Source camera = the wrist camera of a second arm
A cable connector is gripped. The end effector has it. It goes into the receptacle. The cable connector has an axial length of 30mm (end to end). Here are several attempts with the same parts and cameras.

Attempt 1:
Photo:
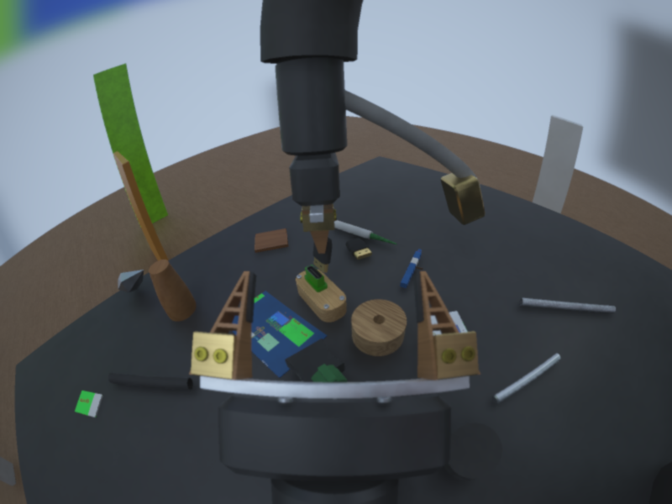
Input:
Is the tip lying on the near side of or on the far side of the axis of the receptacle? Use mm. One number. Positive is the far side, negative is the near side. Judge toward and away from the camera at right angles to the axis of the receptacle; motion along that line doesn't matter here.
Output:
2.7

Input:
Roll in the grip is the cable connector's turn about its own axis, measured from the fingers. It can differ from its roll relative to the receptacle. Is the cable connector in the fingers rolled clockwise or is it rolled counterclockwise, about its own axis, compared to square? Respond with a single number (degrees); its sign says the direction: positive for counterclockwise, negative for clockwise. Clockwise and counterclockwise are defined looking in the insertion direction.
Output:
32

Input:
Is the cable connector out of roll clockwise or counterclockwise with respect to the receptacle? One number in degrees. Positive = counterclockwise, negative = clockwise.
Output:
0

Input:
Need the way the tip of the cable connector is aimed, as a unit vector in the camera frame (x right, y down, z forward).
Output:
[-0.11, 0.89, 0.45]

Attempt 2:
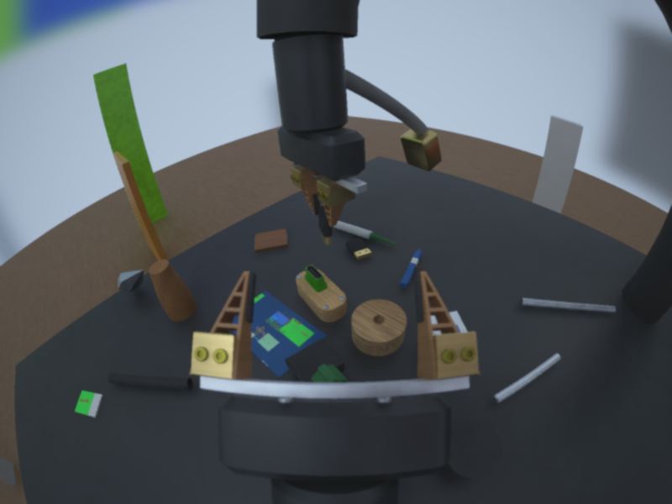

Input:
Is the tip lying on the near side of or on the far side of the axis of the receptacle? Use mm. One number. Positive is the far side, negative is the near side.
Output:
24.2

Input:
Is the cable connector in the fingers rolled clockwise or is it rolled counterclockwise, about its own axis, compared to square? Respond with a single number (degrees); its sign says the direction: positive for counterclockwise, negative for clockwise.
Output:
-18

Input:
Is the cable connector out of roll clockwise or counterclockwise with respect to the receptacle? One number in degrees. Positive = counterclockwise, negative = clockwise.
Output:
-18

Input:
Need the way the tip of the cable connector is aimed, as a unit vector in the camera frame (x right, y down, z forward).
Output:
[0.00, 0.74, 0.67]

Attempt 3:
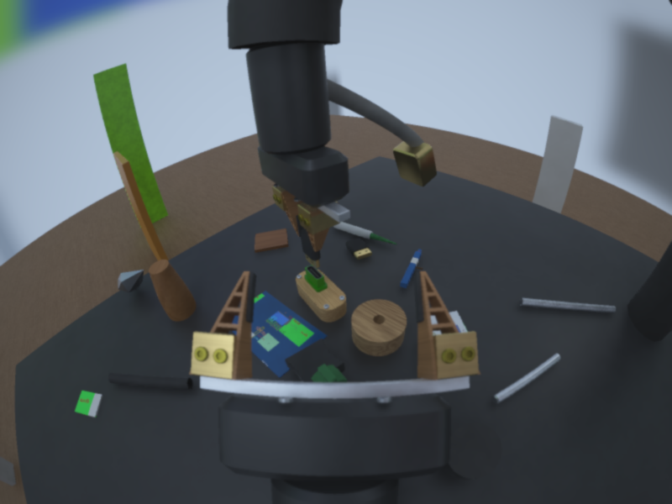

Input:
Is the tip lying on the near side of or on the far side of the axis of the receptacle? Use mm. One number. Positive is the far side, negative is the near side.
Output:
0.0

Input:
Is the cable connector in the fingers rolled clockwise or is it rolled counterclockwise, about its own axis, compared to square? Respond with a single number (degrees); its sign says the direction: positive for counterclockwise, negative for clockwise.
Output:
0

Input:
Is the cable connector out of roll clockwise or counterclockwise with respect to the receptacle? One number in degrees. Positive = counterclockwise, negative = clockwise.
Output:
0

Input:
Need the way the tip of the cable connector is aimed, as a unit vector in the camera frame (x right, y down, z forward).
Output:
[0.07, 0.79, 0.61]

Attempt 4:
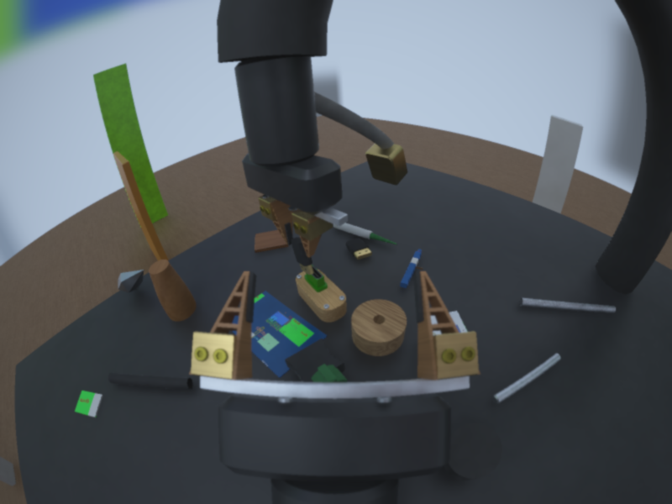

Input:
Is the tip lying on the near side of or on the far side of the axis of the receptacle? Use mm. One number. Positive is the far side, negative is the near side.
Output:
-2.8

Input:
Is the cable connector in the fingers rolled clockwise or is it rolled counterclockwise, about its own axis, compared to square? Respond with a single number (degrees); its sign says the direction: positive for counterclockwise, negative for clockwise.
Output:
-13

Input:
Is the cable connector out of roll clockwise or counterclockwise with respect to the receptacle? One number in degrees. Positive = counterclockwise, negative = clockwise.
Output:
-1

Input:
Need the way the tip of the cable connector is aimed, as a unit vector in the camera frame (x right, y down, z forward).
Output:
[0.24, 0.90, 0.38]

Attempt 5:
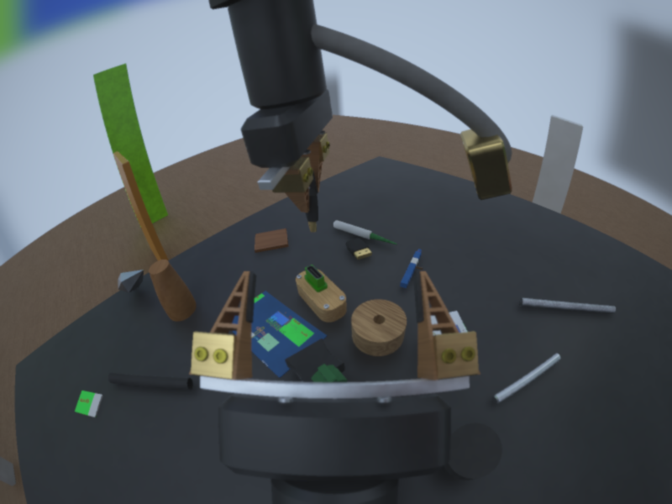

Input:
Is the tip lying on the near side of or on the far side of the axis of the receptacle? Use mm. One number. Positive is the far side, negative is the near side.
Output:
1.9

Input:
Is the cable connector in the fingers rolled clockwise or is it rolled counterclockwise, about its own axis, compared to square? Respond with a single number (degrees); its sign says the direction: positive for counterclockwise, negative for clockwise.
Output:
26

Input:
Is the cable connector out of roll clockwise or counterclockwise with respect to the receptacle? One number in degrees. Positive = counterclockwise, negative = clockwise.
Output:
-22

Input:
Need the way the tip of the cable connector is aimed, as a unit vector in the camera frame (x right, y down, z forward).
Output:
[0.00, 0.87, 0.50]
